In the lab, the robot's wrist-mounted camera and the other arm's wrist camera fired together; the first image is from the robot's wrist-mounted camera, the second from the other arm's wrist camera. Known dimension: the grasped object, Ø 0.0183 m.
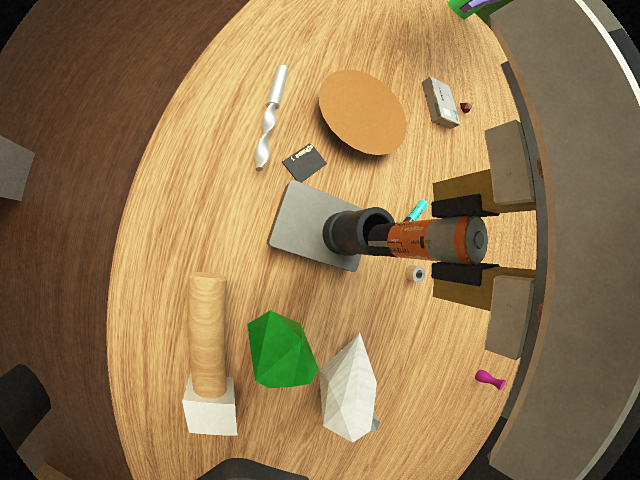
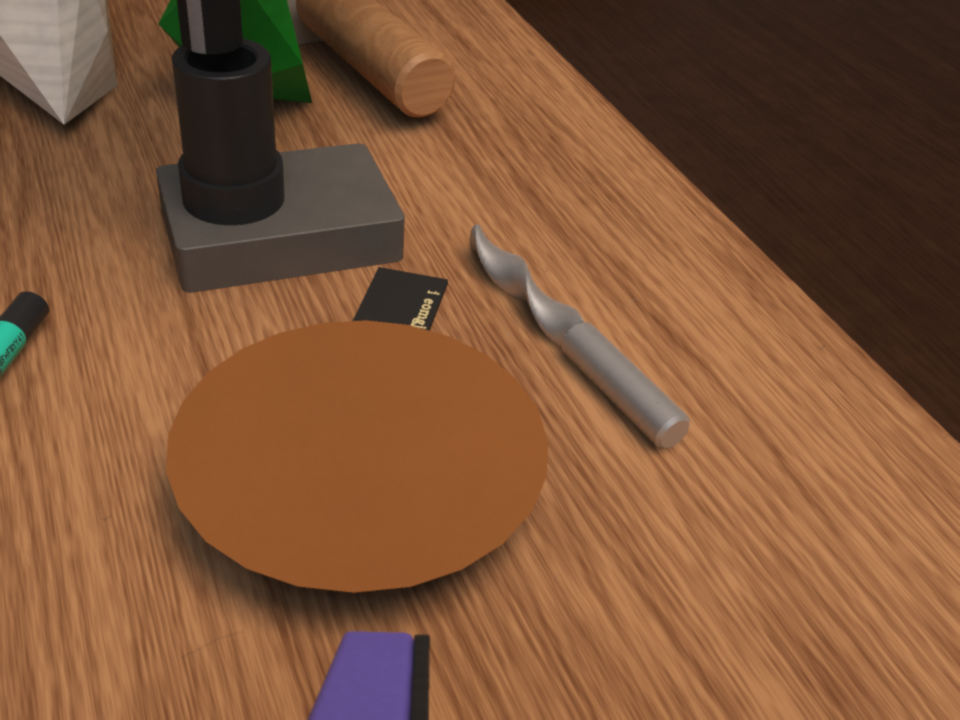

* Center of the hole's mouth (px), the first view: (378, 231)
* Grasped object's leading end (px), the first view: (380, 240)
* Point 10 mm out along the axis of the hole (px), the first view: (388, 230)
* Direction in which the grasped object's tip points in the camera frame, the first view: [-0.34, 0.00, 0.94]
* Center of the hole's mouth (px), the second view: (221, 56)
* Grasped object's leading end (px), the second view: (212, 42)
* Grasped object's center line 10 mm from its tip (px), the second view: (209, 10)
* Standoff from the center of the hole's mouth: 2.5 mm
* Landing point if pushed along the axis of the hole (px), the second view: (213, 49)
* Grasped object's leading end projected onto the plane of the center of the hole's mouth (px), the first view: (378, 240)
